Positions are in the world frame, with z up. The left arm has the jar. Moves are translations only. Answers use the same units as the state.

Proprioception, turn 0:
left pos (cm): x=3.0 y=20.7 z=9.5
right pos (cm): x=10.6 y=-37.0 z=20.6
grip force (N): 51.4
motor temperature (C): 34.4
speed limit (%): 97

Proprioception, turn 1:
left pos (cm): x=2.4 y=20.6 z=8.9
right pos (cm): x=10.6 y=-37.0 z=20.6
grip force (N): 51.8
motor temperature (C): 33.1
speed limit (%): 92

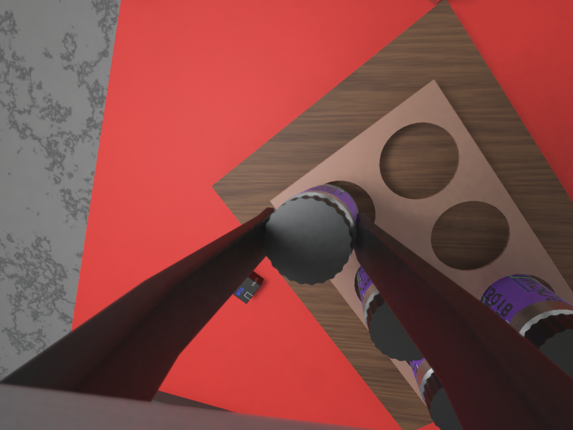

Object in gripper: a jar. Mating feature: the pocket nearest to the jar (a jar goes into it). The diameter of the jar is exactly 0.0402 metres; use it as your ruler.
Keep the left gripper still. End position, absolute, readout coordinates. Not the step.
x=2.4 y=20.6 z=8.9
